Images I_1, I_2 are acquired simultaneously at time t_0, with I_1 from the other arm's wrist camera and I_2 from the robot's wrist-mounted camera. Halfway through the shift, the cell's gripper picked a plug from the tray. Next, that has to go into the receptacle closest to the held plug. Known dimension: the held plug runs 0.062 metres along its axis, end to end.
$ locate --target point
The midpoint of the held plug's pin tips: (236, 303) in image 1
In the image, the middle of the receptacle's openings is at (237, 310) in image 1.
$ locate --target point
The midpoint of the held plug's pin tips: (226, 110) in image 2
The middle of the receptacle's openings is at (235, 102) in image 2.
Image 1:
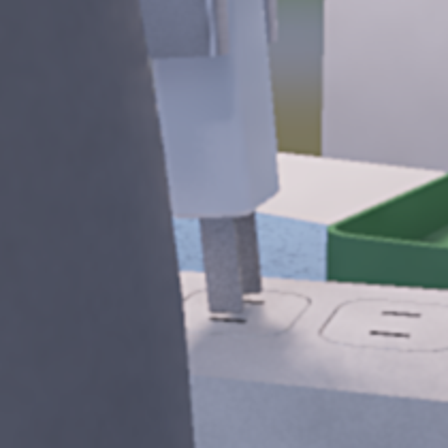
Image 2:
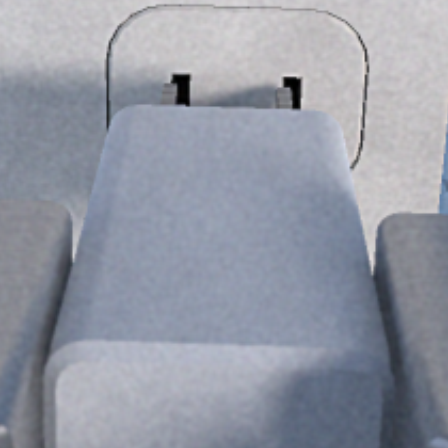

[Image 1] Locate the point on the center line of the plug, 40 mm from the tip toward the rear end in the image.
(214, 82)
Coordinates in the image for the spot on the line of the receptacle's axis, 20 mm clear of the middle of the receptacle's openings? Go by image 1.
(237, 203)
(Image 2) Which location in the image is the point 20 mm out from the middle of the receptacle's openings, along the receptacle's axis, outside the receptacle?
(233, 194)
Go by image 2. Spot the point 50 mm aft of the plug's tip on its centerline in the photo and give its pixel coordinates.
(219, 356)
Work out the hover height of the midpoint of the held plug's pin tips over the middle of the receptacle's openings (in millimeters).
2 mm
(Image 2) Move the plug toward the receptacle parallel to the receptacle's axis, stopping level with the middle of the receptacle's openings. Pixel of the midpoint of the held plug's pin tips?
(226, 103)
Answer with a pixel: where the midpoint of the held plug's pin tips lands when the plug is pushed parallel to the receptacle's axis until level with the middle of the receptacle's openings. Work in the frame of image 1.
(236, 312)
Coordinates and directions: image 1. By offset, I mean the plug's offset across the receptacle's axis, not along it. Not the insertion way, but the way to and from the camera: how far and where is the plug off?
1 mm too close to the camera
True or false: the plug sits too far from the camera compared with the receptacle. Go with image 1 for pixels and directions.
False
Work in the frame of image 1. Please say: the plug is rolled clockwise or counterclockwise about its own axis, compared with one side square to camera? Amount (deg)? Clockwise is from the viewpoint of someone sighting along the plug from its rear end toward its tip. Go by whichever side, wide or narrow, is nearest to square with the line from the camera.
clockwise, 18 degrees
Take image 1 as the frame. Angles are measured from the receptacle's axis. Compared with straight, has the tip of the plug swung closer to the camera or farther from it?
closer
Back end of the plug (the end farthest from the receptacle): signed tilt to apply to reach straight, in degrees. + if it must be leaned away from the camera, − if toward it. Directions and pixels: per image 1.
-2°
